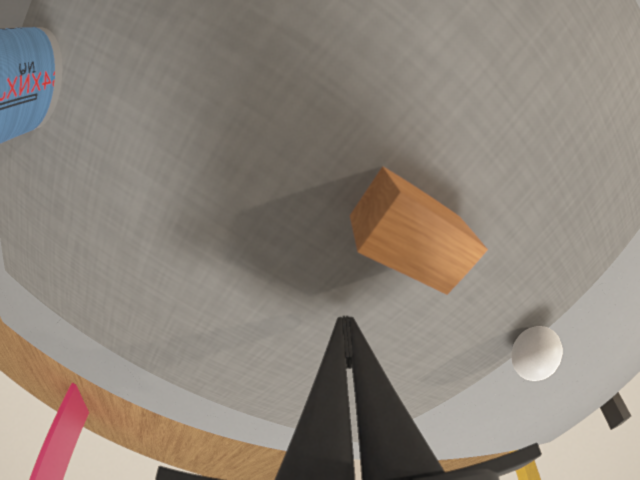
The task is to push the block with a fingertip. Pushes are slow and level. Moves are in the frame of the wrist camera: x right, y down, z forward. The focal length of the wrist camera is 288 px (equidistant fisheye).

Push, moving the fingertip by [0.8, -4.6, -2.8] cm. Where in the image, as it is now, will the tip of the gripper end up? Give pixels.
[373, 220]

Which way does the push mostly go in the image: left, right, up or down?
up

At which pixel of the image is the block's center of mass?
[417, 231]

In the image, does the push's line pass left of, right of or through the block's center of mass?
Left of it

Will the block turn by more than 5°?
Yes

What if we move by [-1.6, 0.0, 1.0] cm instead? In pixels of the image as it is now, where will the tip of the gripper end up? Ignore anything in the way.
[312, 316]

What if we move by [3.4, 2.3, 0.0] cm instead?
[410, 361]
